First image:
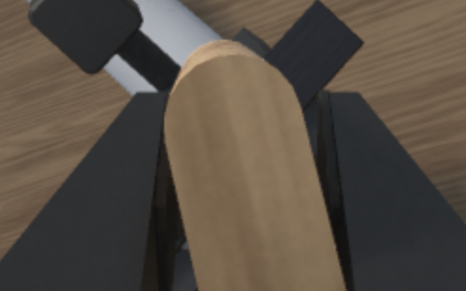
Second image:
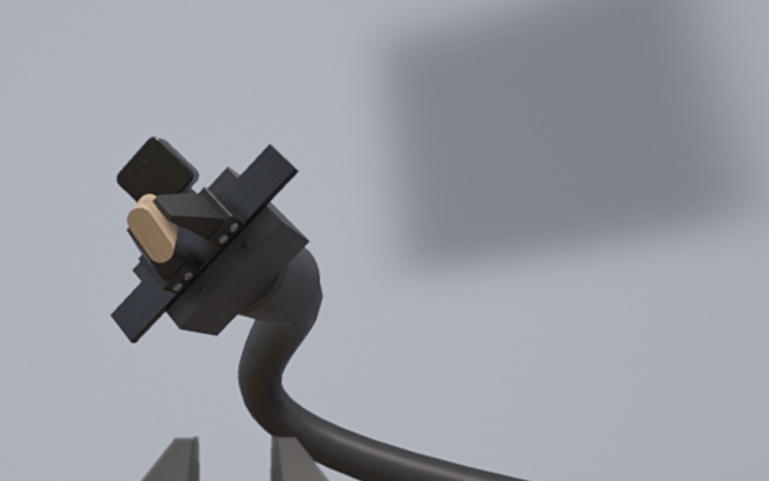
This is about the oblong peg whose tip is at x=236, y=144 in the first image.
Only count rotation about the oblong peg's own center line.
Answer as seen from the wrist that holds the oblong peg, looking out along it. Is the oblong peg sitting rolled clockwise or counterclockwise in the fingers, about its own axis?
counterclockwise
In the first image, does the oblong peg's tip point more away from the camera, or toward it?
away
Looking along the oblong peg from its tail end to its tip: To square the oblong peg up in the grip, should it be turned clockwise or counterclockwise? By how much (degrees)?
14° clockwise
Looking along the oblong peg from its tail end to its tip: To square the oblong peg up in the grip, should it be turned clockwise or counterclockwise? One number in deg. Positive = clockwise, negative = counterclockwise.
+14
